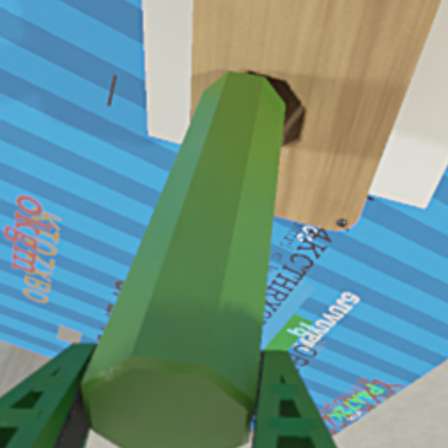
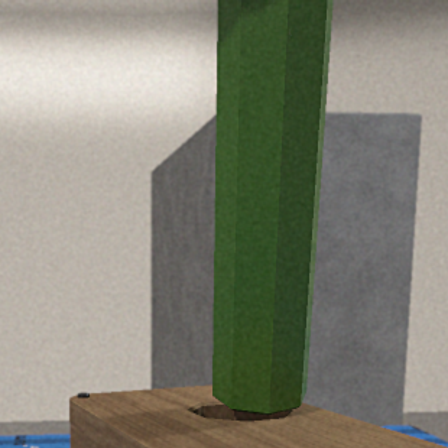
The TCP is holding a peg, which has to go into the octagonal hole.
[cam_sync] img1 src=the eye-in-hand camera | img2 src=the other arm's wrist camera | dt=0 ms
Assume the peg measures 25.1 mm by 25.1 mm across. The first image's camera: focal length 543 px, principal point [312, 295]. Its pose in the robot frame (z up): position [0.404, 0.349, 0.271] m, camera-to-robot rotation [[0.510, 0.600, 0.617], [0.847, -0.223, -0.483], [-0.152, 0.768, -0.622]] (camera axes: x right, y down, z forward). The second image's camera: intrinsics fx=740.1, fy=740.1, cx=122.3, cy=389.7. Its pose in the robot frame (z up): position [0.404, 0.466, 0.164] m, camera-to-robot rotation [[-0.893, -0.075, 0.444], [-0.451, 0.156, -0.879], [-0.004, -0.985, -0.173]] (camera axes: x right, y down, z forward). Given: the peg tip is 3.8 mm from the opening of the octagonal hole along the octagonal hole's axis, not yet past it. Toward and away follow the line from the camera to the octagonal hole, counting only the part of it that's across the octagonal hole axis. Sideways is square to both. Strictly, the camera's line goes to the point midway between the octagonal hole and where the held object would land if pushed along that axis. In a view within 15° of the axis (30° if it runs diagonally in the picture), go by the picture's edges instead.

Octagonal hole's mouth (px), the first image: [261, 115]
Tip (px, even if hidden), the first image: [243, 112]
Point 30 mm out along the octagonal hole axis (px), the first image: [239, 174]
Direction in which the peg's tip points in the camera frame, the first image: [0.00, -0.65, 0.76]
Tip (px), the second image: [259, 397]
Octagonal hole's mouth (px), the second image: [239, 410]
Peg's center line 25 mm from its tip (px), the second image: [262, 313]
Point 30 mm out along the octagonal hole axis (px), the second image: [242, 305]
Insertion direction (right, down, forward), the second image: [0.00, 0.98, 0.17]
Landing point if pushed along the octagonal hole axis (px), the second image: [258, 409]
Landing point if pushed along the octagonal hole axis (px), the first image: [246, 106]
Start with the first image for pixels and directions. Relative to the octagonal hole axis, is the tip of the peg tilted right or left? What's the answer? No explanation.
Left
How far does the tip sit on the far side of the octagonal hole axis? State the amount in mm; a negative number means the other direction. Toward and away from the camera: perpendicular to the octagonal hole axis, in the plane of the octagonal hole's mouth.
-1
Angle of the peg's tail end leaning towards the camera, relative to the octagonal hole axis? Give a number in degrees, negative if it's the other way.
13
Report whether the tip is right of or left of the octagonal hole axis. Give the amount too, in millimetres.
5 mm left
